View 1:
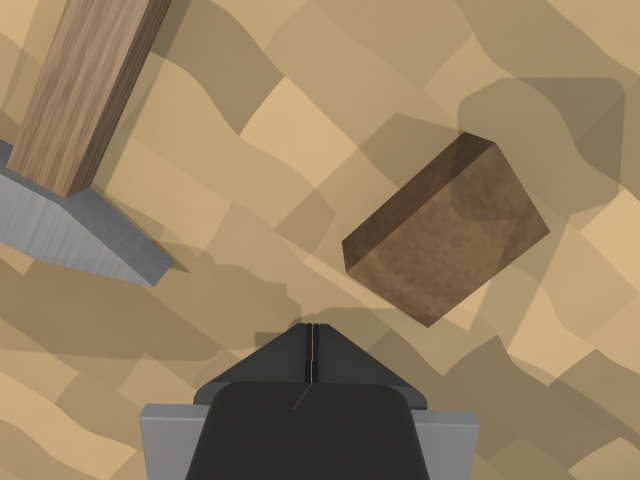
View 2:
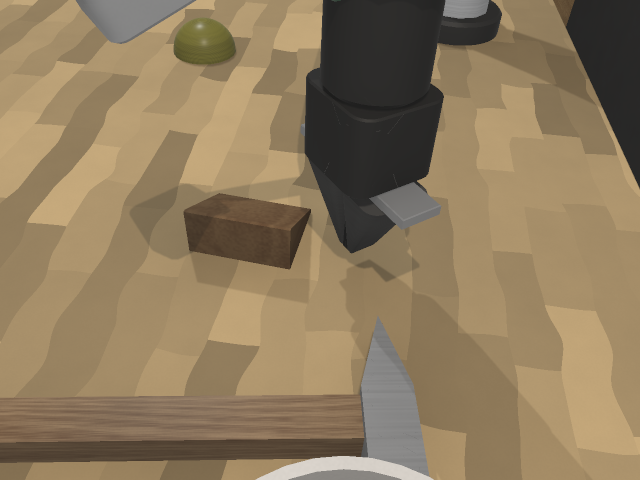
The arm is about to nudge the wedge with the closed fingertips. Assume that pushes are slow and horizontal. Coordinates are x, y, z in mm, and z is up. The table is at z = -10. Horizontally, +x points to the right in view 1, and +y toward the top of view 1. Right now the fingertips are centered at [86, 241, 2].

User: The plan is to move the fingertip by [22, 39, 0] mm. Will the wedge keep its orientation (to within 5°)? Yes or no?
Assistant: No
